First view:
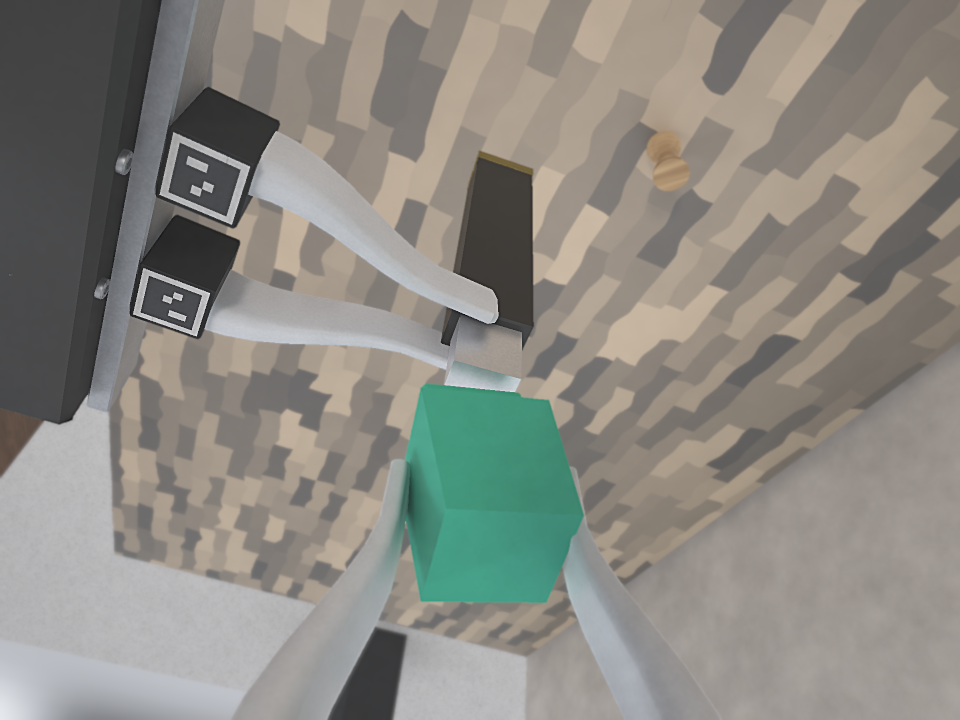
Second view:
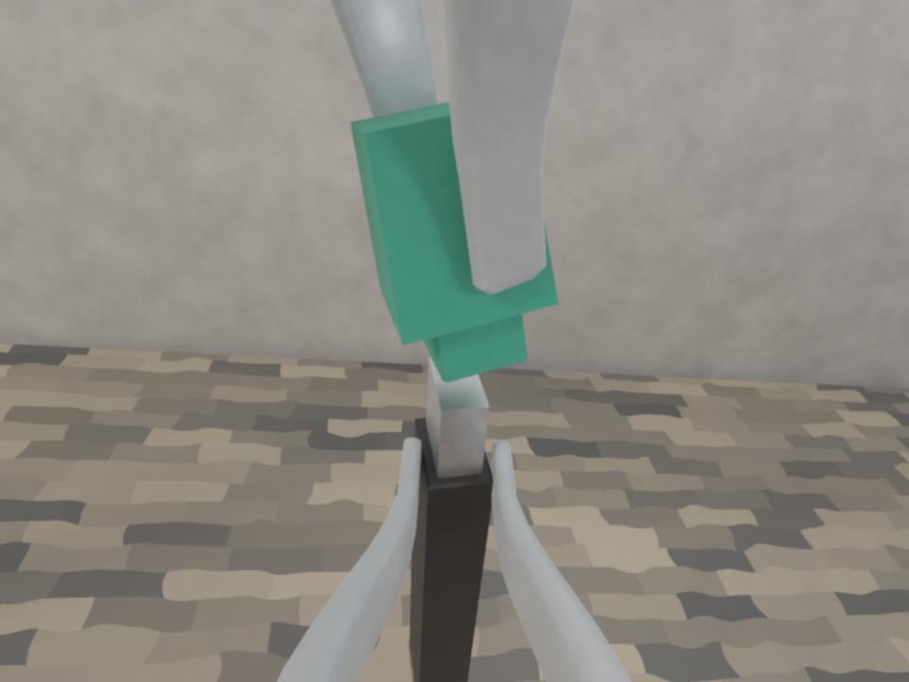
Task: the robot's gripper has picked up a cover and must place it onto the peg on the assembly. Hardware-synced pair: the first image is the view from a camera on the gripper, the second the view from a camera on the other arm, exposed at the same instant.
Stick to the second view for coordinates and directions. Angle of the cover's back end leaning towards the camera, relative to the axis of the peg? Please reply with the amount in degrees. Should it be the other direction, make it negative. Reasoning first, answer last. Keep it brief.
If it were straight, the cover would be seen about 56° from end-on
It's seen about 63° from end-on
Its back end leans 63 - 56 = 7° further from the camera, so its leading end points nearer to the camera
Final answer: -7
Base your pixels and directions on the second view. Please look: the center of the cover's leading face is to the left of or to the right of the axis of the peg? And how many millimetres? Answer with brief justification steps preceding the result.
Leading end at (469, 345), peg at (457, 381)
Gap along the axis ≈ 11.2 mm
Pushed straight on, it lands at (465, 389)
Its miss has a component of 9.1 px to the right
Scale that way ≈ 4.78 px/mm
Offset = 9.1 / 4.78 = 1.9 mm
Final answer: right, 1.9 mm
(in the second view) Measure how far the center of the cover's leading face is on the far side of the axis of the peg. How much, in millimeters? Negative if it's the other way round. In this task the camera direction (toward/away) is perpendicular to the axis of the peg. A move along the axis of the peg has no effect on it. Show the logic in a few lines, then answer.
The second view: leading end at (469, 345), peg at (457, 381)
The first view: leading end at (465, 415), peg at (481, 383)
Let g be the gap along the axis, d the offset away from the second view's camera, and s the offset to the right in the second view
s ≈ 1.9 mm
In the second view it looks 7.2 mm out along the axis: 0.79 g + 0.62 d - 0.01 s = 7.2
In the first view it looks -3.2 mm across the axis (right is positive): 0.88 d - 0.47 s = -3.2
Solving: g = 11.2 mm, d = -2.6 mm
Final answer: -2.6
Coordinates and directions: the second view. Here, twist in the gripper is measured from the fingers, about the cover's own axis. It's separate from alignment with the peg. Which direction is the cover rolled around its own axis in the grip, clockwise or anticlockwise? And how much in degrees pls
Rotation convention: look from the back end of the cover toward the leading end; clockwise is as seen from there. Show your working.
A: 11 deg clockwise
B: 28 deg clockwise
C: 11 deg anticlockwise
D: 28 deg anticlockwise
Across its leading end, its midline runs from (430, 356) to (508, 334)
Square in the fingers, that would run from (432, 359) to (505, 332)
So it's rolled about 11° clockwise
Final answer: A
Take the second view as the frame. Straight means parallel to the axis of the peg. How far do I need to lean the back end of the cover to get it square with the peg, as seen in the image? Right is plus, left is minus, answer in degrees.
13°
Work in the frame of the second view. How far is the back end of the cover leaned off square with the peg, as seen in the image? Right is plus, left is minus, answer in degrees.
-13°
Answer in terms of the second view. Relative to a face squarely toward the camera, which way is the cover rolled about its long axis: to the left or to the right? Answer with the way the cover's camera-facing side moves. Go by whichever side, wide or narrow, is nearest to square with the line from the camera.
right
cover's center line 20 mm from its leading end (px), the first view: (479, 471)
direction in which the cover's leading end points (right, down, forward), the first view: [-0.16, -0.53, 0.83]
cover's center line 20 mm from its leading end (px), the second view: (452, 248)
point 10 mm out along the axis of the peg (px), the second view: (460, 342)
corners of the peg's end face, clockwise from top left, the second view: (428, 358), (471, 355), (489, 406), (441, 410)
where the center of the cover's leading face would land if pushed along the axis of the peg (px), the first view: (469, 383)
